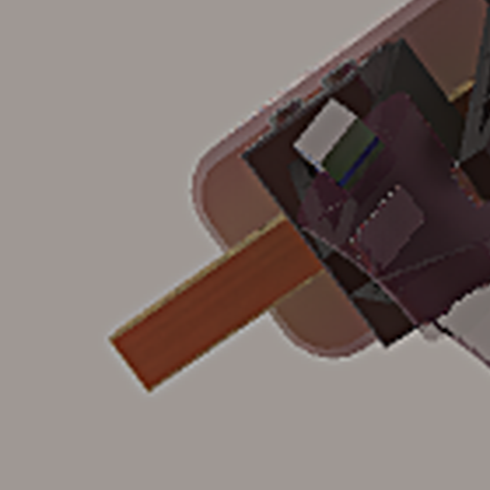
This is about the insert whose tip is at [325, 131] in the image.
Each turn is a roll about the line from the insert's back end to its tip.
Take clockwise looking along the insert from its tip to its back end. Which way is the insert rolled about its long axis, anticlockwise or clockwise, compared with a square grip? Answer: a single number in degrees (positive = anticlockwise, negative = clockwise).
+27

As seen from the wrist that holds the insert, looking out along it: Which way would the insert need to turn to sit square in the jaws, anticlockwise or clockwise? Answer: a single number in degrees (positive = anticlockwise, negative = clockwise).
+27
